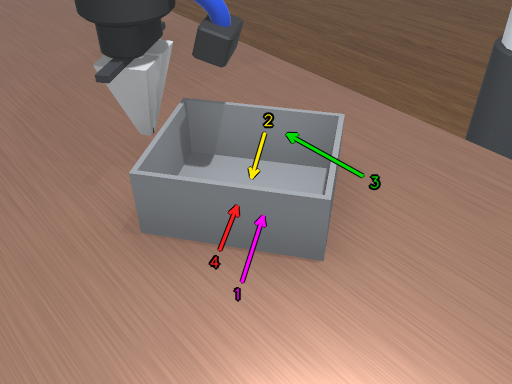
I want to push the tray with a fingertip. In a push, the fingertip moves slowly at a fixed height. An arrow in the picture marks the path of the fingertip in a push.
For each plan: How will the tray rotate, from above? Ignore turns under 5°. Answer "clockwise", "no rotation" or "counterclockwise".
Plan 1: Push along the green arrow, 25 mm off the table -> counterclockwise
